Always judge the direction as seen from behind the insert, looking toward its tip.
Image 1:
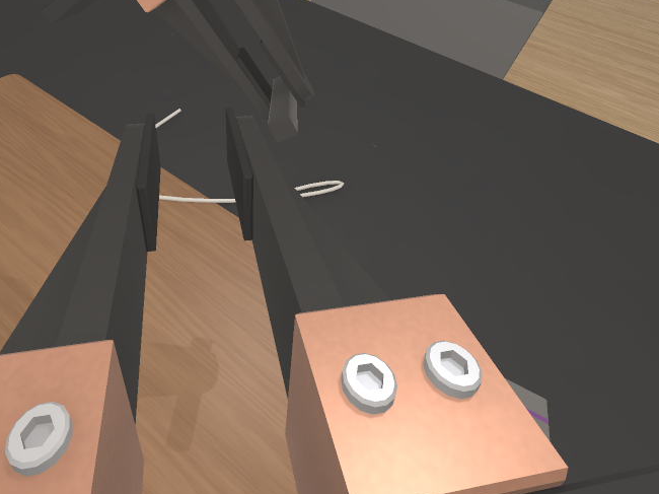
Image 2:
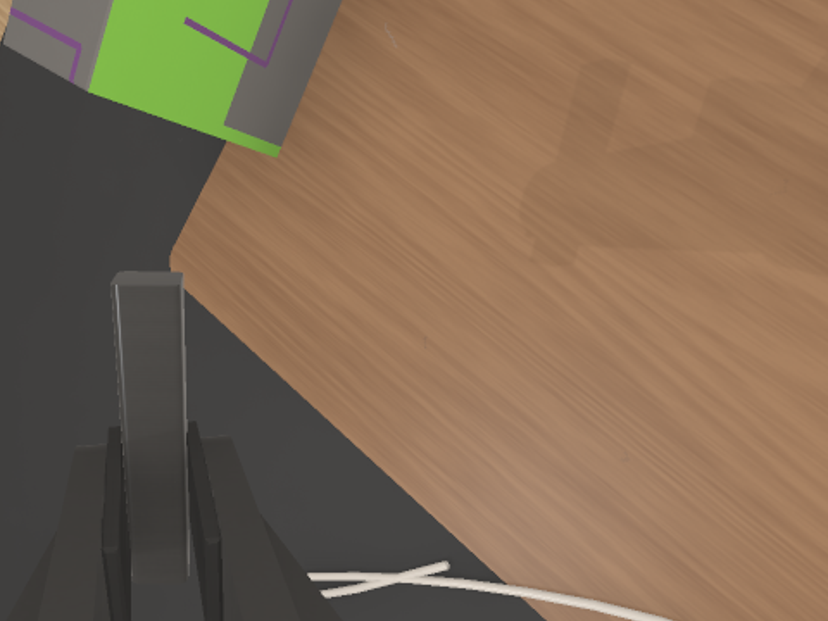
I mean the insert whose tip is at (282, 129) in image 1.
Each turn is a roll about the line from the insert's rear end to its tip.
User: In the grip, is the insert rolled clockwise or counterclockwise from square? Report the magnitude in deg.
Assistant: counterclockwise, 7 deg
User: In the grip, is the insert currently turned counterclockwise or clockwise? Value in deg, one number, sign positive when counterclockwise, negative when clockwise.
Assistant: 7
